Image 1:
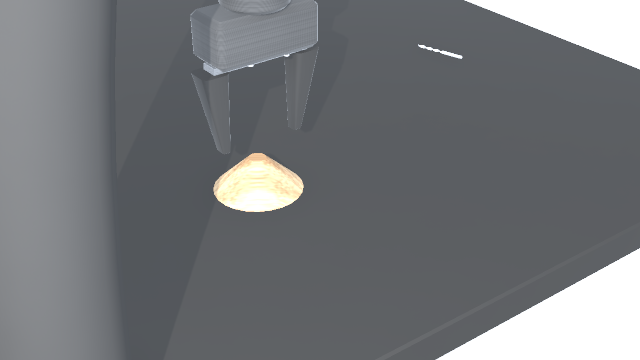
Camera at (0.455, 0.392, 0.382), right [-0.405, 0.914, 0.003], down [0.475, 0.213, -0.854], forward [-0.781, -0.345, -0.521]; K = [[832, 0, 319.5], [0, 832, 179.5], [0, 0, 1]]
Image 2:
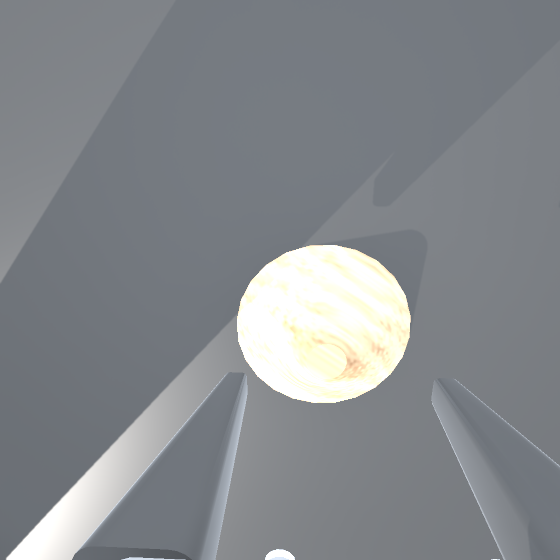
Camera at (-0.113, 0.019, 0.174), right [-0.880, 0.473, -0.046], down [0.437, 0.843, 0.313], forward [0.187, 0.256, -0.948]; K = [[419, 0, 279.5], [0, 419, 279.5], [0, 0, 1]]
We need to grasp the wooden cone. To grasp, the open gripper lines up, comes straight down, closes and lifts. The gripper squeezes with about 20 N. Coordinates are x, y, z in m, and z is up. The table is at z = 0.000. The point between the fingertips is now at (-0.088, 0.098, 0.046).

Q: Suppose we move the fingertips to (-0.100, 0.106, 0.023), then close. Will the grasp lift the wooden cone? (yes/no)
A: no
